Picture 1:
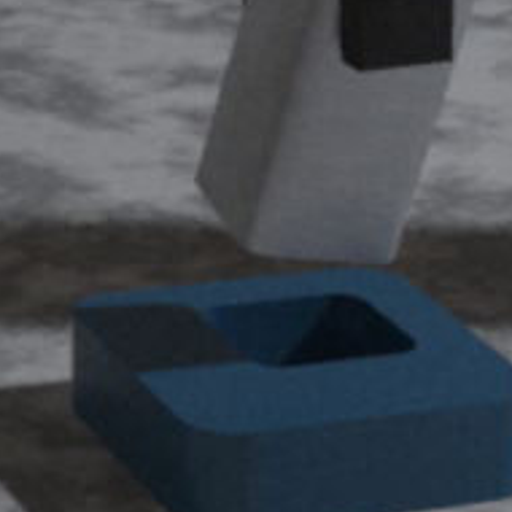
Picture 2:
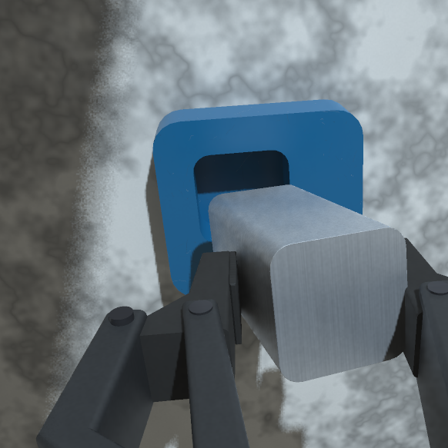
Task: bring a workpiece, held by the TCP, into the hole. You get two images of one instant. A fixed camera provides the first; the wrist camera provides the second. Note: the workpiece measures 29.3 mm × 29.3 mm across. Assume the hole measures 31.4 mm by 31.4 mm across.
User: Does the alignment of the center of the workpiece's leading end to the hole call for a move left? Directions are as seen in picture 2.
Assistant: Yes
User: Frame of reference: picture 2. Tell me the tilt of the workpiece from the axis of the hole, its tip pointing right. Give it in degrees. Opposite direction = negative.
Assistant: -11.8
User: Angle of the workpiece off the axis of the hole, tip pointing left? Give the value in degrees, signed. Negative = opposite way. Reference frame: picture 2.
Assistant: 11.8
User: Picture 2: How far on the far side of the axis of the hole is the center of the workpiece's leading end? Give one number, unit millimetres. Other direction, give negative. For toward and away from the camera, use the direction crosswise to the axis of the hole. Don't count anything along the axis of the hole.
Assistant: 5.1
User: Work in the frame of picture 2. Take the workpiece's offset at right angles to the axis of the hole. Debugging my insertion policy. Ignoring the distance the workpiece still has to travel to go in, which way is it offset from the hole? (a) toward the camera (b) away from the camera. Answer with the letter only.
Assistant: b
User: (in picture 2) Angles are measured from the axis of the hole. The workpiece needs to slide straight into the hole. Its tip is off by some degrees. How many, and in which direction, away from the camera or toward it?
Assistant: 8.3 degrees, away from the camera.
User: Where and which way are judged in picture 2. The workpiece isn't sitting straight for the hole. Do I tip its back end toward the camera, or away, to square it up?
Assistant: Away
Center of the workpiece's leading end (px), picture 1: [294, 218]
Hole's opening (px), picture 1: [309, 329]
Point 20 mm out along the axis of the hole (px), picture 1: [313, 221]
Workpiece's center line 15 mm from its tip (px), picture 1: [317, 141]
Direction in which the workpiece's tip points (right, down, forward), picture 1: [-0.33, 0.85, 0.41]
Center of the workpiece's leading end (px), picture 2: [259, 236]
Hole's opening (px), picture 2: [244, 197]
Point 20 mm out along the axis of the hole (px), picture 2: [249, 220]
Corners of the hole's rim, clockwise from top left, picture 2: [191, 156], [288, 148], [292, 235], [201, 244]
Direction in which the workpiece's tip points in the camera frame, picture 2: [-0.33, -0.21, 0.92]
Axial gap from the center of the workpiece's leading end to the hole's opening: 22.0 mm
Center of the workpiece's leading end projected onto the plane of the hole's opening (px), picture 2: [253, 210]
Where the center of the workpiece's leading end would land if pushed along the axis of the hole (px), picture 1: [289, 337]
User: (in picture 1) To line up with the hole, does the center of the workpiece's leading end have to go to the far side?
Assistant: Yes
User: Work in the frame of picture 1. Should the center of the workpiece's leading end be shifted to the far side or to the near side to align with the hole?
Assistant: Far side
